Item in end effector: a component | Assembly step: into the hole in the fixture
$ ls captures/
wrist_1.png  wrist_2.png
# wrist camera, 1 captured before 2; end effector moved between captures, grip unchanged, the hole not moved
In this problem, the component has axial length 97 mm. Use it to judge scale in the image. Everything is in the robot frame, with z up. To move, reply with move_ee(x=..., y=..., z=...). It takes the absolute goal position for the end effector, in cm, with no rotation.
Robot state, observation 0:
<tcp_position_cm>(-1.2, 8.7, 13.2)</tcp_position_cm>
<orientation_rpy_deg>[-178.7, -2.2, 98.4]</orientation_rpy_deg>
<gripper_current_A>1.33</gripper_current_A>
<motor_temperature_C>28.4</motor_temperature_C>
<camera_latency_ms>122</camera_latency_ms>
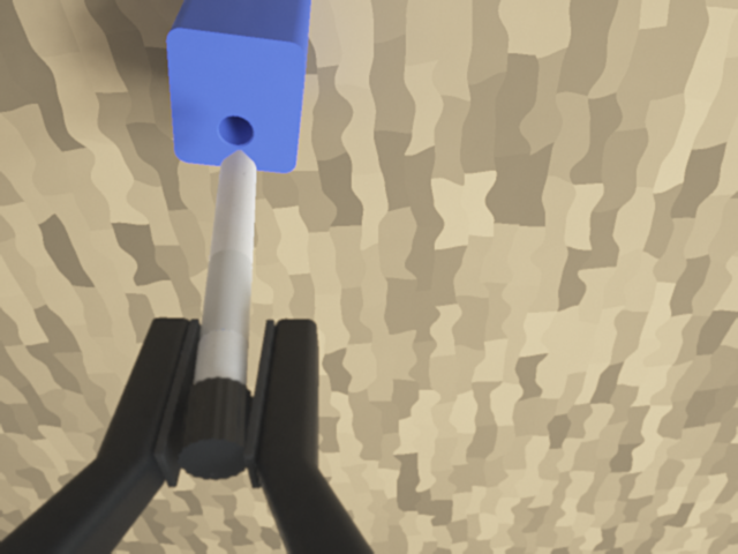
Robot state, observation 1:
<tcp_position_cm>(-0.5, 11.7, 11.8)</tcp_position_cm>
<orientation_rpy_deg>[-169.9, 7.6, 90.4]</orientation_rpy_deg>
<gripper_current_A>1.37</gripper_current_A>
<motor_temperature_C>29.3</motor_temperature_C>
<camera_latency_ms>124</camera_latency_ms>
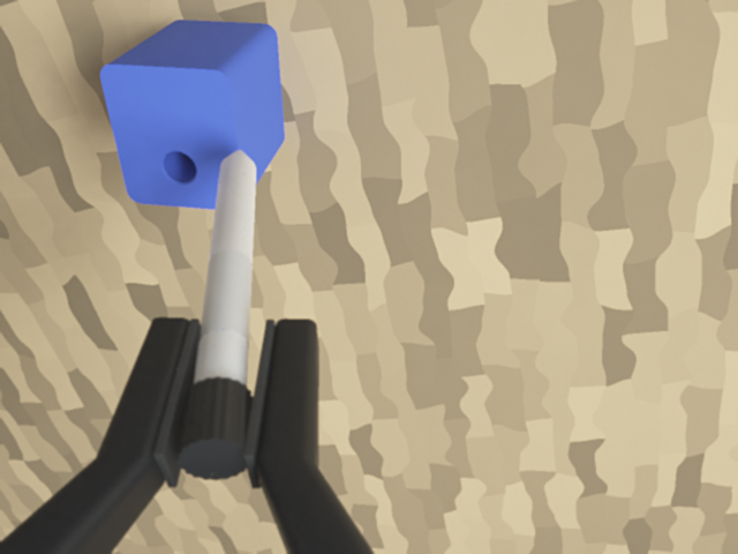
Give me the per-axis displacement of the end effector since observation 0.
(0.7, 3.0, -1.4)
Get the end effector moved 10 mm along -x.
move_ee(x=-1.5, y=11.7, z=11.8)
